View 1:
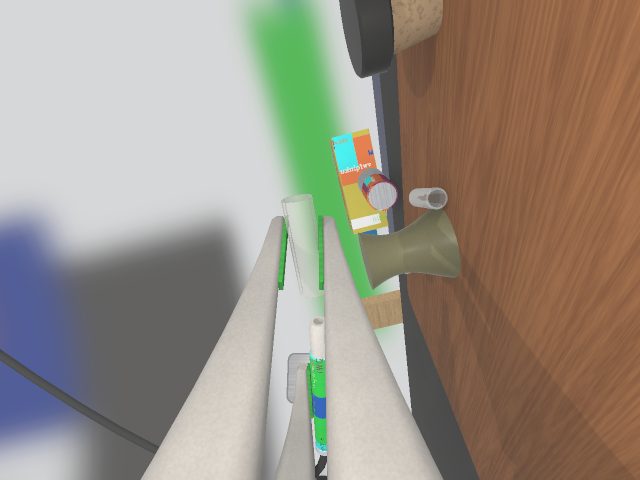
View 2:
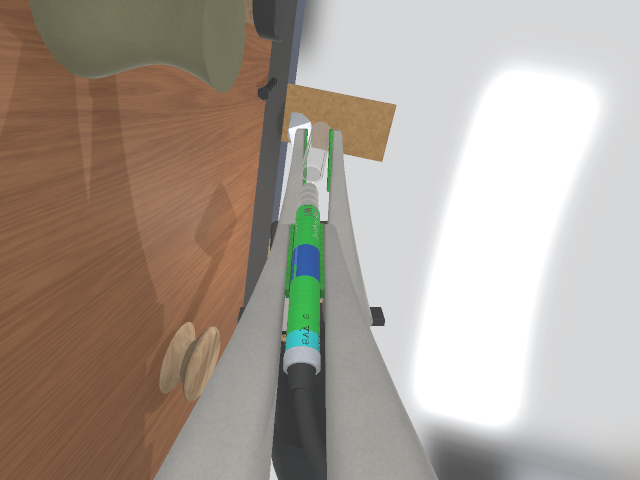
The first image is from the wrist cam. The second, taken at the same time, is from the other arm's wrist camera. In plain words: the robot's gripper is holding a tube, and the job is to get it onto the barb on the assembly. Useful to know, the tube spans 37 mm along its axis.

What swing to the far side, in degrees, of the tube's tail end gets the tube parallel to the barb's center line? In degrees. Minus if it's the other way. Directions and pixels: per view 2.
8.1

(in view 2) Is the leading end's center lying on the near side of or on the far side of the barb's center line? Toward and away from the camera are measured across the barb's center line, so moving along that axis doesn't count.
far side

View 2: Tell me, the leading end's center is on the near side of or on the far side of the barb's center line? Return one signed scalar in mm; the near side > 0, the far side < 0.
-3.2

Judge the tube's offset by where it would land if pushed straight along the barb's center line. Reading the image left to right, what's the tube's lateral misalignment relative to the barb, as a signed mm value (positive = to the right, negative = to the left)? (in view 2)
+1.0 mm

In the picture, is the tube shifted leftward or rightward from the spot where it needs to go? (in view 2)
It's shifted rightward.
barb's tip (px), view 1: (318, 321)
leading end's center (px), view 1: (314, 291)
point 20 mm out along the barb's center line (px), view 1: (316, 281)
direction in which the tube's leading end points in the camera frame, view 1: [0.16, 0.93, 0.34]
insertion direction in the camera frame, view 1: [0.04, 0.88, 0.47]
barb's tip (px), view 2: (309, 189)
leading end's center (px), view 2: (311, 174)
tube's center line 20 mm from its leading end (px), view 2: (317, 149)
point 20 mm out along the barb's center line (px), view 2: (309, 165)
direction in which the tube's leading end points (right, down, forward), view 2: [-0.13, 0.75, -0.65]
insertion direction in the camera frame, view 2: [0.00, 0.66, -0.75]
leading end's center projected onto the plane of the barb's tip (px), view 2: (310, 195)
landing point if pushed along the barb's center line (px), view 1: (316, 326)

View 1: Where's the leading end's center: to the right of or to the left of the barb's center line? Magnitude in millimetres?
1.1 mm left
